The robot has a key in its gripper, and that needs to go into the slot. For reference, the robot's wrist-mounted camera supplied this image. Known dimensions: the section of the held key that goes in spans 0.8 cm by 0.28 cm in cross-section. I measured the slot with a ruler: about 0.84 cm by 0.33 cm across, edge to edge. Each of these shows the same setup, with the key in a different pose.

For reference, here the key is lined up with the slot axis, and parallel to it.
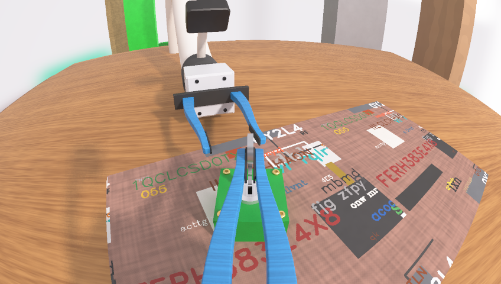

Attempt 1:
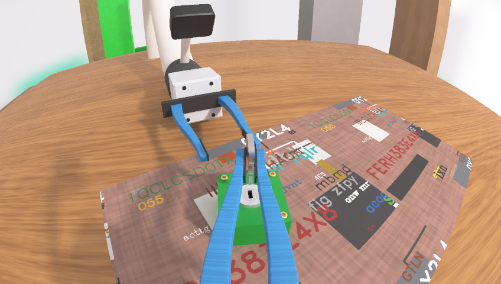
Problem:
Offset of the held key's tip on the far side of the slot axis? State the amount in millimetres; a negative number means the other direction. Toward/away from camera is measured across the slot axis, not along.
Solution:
0
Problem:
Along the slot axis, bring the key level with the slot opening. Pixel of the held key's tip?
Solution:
(250, 194)

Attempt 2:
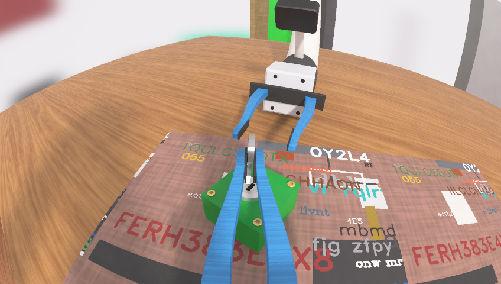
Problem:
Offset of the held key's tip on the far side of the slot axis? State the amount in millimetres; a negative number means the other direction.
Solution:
1
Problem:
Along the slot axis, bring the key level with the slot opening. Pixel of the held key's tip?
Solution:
(248, 185)

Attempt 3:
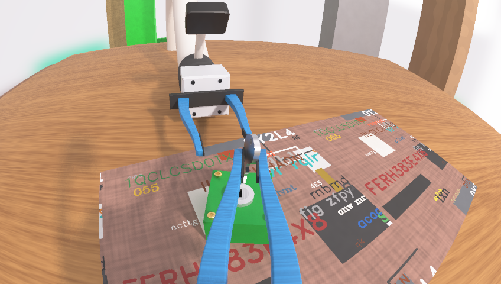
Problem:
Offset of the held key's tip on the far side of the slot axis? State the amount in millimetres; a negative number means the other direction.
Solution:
-2
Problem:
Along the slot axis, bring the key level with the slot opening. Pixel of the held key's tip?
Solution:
(241, 194)

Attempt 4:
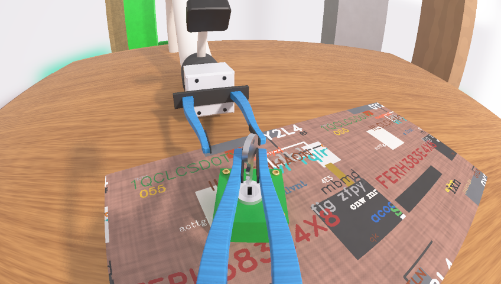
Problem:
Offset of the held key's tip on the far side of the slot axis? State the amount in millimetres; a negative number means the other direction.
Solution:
1
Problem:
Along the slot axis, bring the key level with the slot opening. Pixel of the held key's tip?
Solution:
(248, 189)

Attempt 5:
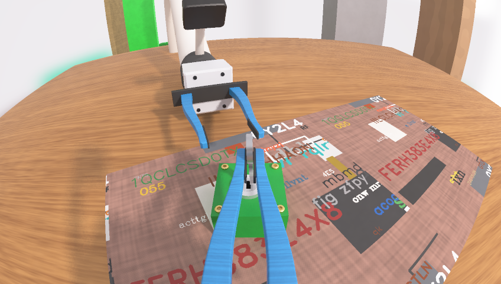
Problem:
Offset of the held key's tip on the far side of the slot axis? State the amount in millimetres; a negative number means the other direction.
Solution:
0
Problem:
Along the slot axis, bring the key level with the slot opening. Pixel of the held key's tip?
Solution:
(251, 184)

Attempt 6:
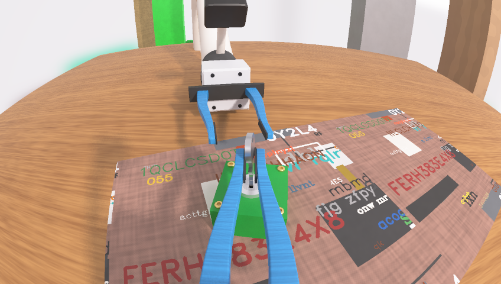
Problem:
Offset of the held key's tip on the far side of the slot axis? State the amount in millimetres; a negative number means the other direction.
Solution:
-2
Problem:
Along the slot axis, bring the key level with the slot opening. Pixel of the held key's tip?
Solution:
(251, 186)

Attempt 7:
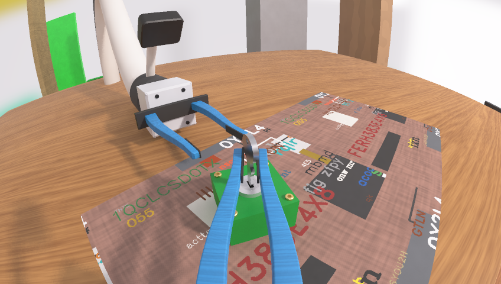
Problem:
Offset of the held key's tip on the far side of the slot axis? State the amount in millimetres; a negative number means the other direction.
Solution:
-2
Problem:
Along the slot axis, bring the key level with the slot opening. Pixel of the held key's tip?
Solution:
(251, 185)
